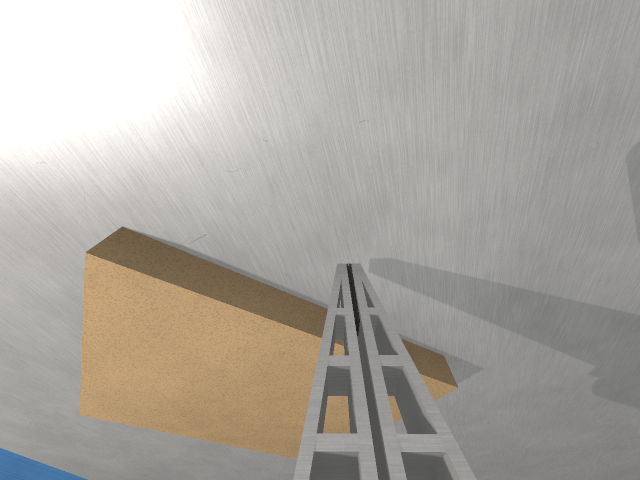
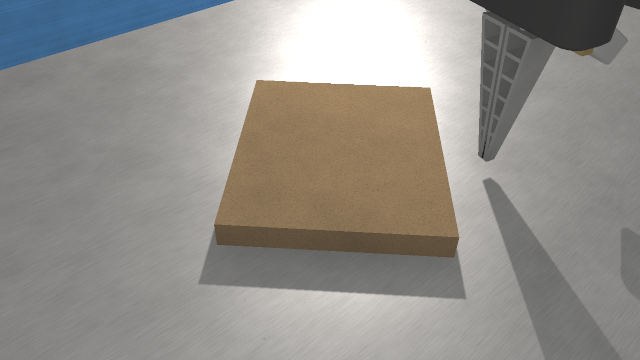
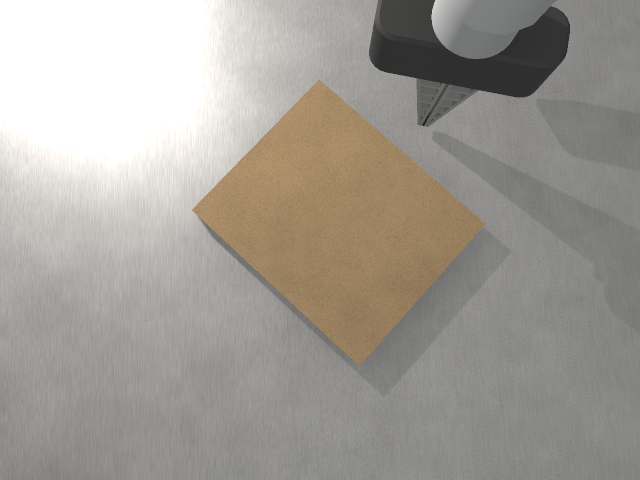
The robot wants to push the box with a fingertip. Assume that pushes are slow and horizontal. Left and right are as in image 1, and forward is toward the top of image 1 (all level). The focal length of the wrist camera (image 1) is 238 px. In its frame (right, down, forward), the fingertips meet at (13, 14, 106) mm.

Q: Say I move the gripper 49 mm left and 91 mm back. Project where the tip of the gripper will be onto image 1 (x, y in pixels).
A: (265, 376)

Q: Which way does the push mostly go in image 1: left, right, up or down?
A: down

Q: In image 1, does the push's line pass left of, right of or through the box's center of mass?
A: Through it

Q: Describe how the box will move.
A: It slides along with almost no turn.
